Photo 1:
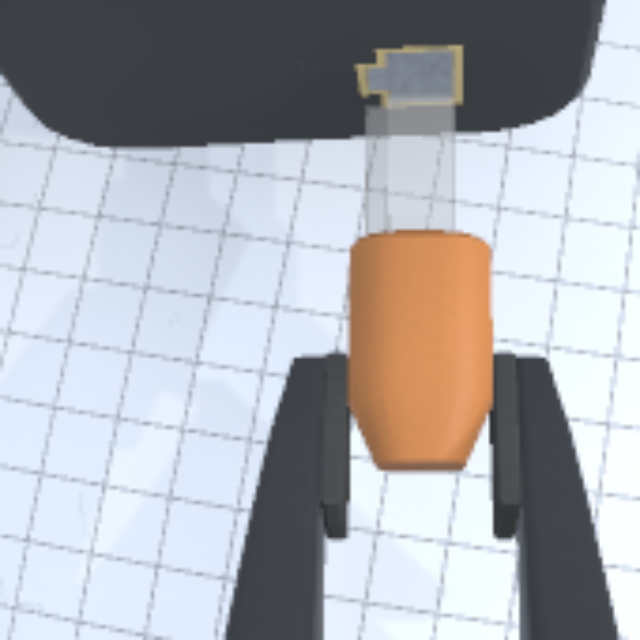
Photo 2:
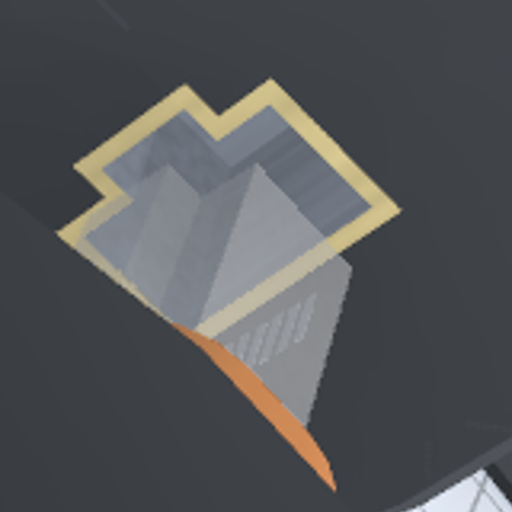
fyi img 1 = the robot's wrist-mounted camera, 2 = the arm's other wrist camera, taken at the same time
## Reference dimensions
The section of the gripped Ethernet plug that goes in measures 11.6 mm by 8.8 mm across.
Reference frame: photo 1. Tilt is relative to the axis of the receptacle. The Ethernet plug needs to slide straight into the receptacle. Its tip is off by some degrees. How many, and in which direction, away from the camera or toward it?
2 degrees, toward the camera.
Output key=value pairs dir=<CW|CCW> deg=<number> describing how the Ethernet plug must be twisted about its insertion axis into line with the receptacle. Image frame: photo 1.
dir=CCW deg=2
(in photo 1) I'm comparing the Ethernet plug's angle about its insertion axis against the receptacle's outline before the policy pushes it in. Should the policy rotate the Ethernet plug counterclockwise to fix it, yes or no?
Yes.
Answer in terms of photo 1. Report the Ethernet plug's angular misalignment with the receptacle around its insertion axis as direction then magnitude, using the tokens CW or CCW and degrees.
CW 2
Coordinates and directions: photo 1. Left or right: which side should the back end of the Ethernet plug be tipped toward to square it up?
Right
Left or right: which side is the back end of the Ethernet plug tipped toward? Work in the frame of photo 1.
Left
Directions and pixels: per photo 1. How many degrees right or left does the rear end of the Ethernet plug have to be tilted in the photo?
2° right.
